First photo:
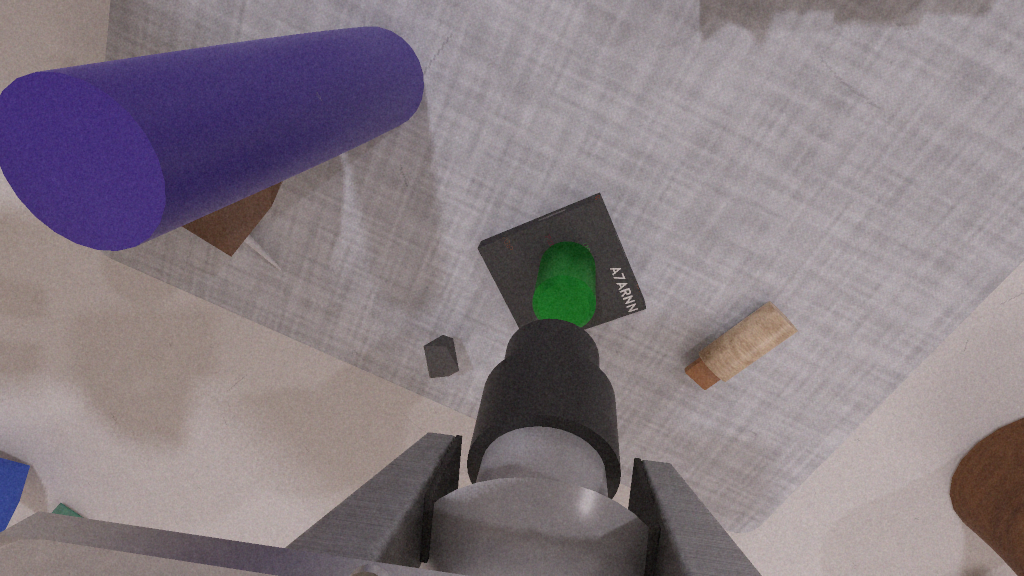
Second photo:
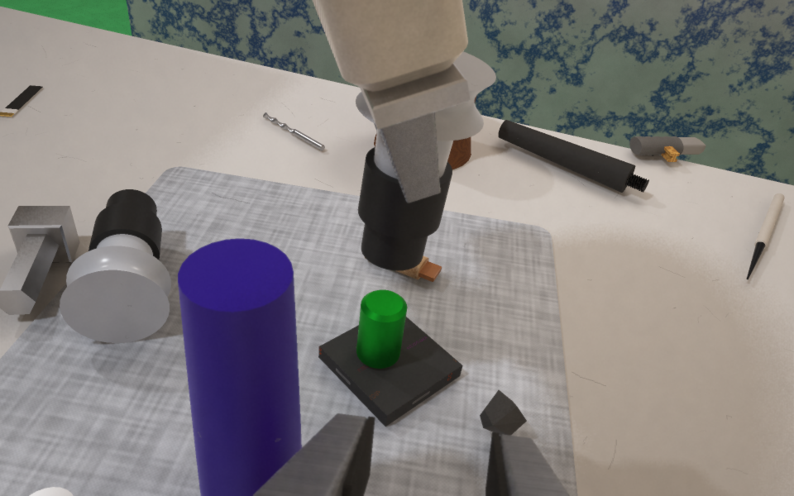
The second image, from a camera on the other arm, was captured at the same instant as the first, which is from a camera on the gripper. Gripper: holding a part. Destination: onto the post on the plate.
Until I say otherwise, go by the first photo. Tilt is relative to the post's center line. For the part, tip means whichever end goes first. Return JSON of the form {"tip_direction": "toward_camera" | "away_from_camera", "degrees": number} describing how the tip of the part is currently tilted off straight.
{"tip_direction": "toward_camera", "degrees": 4}

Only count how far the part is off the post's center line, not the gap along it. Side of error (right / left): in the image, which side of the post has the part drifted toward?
Left
